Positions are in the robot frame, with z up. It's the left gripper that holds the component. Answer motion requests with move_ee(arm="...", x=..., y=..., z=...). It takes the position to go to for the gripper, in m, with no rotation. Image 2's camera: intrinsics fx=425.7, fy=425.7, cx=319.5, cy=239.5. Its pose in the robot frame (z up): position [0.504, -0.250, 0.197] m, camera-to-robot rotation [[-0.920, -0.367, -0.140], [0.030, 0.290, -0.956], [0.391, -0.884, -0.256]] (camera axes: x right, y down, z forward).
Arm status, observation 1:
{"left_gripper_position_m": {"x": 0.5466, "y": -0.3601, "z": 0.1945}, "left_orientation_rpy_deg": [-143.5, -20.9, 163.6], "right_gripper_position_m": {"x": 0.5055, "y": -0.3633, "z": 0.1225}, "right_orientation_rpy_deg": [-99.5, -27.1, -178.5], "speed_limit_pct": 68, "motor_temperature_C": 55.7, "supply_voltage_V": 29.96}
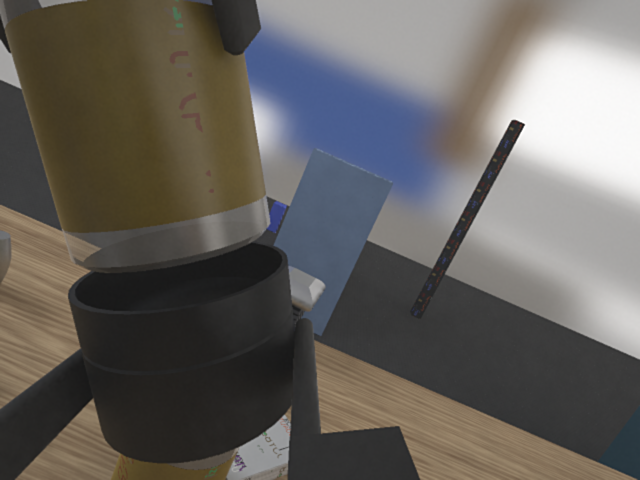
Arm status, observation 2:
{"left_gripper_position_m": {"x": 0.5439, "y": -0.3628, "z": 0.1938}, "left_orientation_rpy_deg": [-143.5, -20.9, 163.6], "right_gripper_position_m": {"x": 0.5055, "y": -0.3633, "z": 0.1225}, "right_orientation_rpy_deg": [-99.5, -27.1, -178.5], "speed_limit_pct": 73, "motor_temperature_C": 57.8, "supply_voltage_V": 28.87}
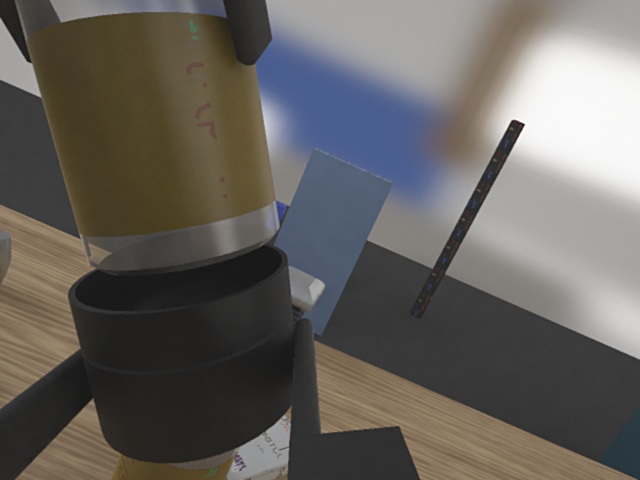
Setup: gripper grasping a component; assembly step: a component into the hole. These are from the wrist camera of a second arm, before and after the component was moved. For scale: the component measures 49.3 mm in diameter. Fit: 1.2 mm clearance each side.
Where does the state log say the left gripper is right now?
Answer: {"x": 0.5439, "y": -0.3628, "z": 0.1938}

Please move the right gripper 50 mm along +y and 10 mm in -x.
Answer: move_ee(arm="right", x=0.4955, y=-0.3133, z=0.1225)

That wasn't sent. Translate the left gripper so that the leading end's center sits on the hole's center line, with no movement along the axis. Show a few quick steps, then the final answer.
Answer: Now at {"x": 0.5439, "y": -0.3628, "z": 0.1938}
Move by {"x": 0.0010, "y": 0.0041, "z": -0.0004}
x: 0.5439 + 0.0010 = 0.5449
y: -0.3628 + 0.0041 = -0.3587
z: 0.1938 - 0.0004 = 0.1934
Answer: move_ee(arm="left", x=0.5449, y=-0.3587, z=0.1934)
